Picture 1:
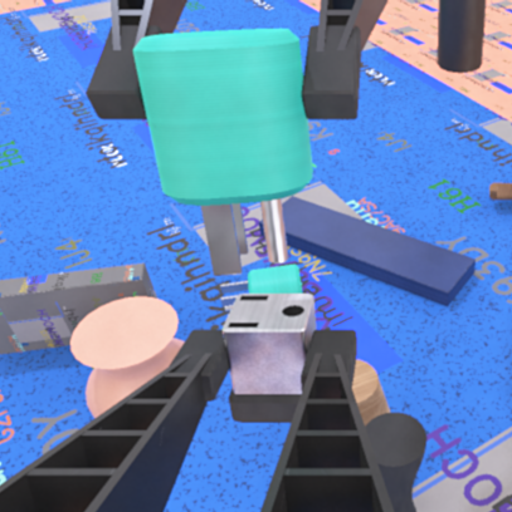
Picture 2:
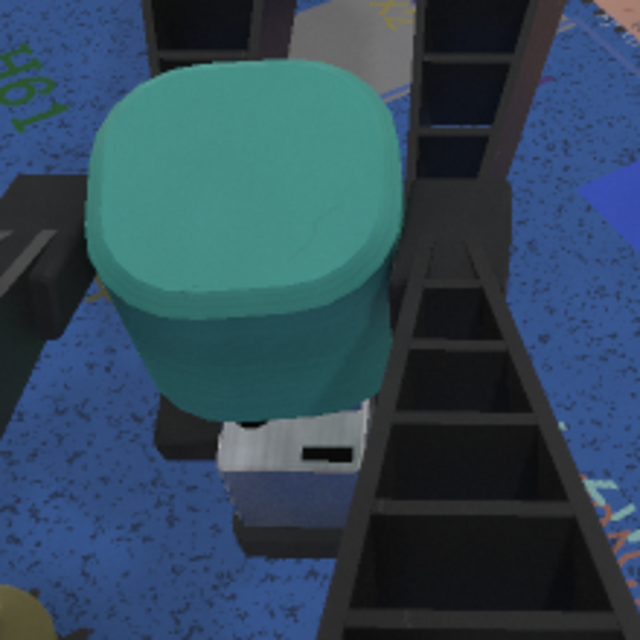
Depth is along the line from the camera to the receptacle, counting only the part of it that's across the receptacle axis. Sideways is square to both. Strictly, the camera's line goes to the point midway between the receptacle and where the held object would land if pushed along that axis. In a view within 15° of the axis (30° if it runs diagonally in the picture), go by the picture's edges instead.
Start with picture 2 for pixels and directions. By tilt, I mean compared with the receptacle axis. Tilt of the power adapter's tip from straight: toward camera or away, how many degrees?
Away, 6°
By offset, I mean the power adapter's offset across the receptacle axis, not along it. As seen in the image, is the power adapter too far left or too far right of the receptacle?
Too far right
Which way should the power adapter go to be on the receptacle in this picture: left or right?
left
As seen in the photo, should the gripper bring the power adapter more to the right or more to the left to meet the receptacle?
It should bring it more to the left.
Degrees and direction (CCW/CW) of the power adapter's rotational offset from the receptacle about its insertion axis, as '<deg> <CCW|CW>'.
7 CCW
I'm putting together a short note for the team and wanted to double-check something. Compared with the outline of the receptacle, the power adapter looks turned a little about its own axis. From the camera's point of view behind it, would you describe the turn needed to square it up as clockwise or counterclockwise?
Clockwise
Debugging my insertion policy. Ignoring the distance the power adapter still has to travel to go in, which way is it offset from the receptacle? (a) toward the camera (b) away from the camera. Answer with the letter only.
a
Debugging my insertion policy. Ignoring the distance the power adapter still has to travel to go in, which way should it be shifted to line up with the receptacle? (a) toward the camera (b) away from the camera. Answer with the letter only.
b
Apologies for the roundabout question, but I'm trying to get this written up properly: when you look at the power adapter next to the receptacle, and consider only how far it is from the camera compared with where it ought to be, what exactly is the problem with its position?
It's too close to the camera
